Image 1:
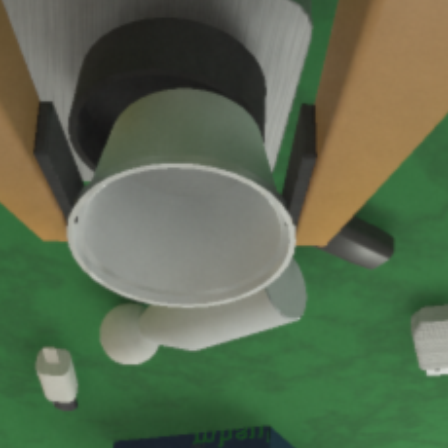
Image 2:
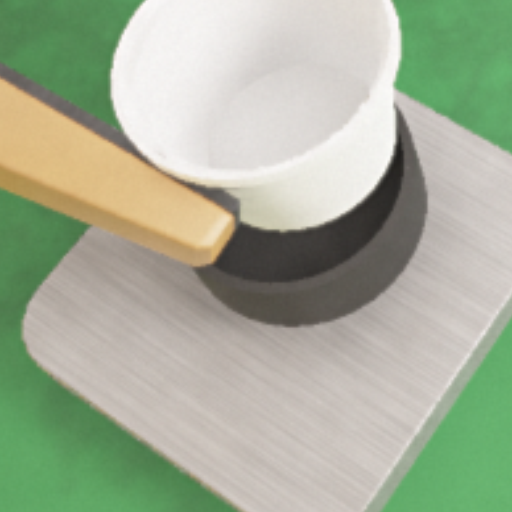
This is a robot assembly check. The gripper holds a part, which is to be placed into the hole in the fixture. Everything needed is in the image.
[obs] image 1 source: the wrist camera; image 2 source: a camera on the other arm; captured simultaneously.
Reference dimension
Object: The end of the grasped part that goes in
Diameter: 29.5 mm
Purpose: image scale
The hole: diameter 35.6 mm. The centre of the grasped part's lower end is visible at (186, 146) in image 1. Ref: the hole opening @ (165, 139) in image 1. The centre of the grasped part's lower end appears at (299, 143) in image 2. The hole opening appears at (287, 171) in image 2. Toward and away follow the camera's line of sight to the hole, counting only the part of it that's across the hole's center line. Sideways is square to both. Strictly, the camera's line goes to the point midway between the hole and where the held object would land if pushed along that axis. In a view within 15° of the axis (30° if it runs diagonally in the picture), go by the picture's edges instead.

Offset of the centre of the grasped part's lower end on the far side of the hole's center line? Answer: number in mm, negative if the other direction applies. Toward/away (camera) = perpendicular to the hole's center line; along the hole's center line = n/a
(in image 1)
-1
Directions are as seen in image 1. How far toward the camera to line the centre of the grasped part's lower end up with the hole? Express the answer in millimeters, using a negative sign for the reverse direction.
-1
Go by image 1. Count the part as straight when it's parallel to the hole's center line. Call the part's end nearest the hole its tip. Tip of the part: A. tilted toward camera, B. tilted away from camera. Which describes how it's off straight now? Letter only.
B
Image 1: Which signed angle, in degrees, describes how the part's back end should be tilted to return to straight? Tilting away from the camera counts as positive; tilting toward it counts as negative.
+5°
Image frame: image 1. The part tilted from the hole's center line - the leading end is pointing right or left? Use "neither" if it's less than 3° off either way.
neither
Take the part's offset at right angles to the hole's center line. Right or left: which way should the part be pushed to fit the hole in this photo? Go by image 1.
It should be pushed to the left.
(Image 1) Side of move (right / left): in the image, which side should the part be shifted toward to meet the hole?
Left
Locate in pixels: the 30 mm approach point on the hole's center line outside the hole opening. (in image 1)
(148, 268)
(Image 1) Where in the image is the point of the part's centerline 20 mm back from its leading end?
(181, 224)
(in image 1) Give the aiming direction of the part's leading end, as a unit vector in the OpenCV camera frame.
[0.03, -0.84, 0.55]
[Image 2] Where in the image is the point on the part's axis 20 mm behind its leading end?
(262, 69)
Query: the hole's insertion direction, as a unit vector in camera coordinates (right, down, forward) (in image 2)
[0.06, 0.51, 0.86]
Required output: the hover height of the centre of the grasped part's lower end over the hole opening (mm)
2 mm
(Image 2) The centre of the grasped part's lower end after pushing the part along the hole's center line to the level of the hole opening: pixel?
(301, 147)
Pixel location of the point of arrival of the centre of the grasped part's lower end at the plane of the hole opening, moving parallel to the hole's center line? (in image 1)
(187, 139)
